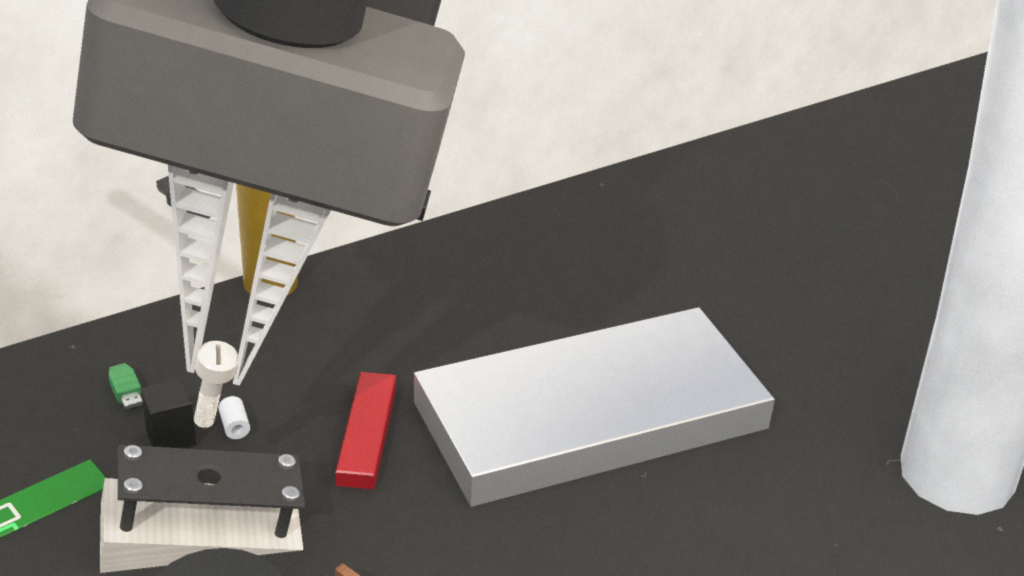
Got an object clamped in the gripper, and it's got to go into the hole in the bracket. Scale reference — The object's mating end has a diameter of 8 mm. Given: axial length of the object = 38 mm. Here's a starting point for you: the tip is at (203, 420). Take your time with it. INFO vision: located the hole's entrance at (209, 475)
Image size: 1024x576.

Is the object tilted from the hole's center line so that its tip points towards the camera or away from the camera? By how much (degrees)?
away, 9°
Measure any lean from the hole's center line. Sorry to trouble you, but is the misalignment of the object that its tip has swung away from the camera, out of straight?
Yes
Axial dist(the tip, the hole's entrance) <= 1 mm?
no
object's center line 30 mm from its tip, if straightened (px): (215, 361)
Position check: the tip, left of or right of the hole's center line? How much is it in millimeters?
left, 6.2 mm
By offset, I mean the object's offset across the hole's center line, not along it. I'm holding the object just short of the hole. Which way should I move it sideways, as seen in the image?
Right.
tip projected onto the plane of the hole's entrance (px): (197, 452)
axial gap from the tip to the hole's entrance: 17.3 mm
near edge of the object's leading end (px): (202, 427)
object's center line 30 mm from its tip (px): (215, 369)
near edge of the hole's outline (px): (207, 482)
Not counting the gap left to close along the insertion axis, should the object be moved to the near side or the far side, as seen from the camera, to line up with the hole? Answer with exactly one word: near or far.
near
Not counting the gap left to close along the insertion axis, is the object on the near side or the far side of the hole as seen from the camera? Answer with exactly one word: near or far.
far
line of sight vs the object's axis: 41°
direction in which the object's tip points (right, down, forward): [-0.28, 0.70, 0.66]
